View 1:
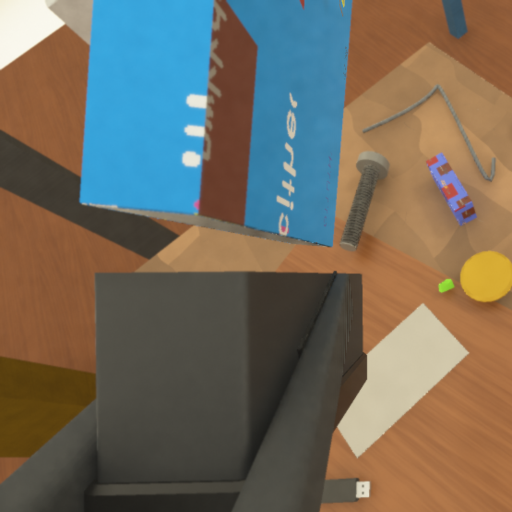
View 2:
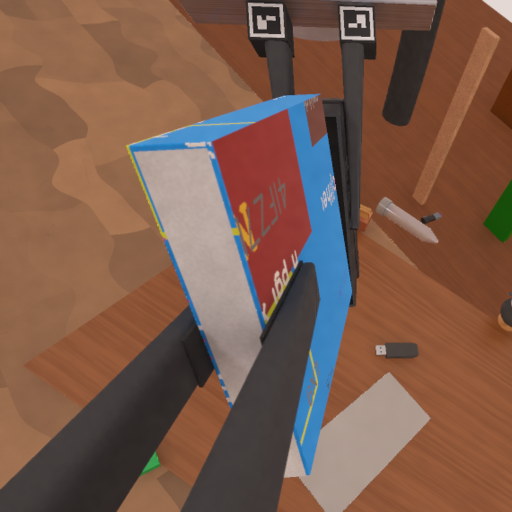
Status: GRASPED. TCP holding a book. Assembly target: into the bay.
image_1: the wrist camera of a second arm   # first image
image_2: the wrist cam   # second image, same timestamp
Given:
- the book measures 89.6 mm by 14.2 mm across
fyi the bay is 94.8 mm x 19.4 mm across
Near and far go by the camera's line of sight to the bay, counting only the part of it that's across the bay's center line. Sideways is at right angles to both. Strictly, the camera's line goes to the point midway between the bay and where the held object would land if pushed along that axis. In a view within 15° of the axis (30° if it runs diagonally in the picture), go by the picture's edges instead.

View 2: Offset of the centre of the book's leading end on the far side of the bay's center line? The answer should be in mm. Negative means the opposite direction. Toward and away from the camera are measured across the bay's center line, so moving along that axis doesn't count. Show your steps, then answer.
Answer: View 2: leading end at (322, 205), bay at (324, 223)
View 1: leading end at (266, 235), bay at (288, 273)
Let g be the gap along the axis, d the offset away from view 2's camera, and s the offset to the right in view 2
s ≈ -2.7 mm
In view 2 it looks -7.1 mm out along the axis: 0.4 g + 0.92 d + 0.02 s = -7.1
In view 1 it looks 8.9 mm out along the axis: 1.0 g - 0.01 d = 8.9
Solving: g = 8.8 mm, d = -11.5 mm
=> -11.5
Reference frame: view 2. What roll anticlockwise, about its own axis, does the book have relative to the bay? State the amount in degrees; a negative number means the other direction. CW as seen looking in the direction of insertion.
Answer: 3
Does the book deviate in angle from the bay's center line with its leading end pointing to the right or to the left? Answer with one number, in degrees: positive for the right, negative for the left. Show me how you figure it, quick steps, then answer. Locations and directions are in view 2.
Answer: Leading end at (322, 205)
50 mm back along its center line: (293, 256)
If it were straight, that would be at (309, 258)
The difference has a component of 15.4 px to the left
At about 3.2 px/mm, that's 15.4 / 3.2 = 4.8 mm
Its tail end leans asin(4.8 / 50) = 6° that way, so its leading end points to the right
=> 6
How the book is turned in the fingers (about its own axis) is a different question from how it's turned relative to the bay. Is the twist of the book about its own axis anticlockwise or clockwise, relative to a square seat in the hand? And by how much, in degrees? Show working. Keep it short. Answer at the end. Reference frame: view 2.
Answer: Across its leading end, its midline runs from (306, 206) to (338, 204)
Square in the fingers, that would run from (306, 206) to (338, 205)
So it's rolled about 2° anticlockwise
=> 2° anticlockwise
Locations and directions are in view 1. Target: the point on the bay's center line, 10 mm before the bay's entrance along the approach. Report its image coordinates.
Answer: (288, 235)
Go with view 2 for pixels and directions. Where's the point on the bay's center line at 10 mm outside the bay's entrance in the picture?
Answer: (323, 231)
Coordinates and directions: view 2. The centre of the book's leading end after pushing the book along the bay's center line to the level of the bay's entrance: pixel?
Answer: (324, 199)
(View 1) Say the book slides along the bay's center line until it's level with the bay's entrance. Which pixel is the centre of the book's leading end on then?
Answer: (266, 273)
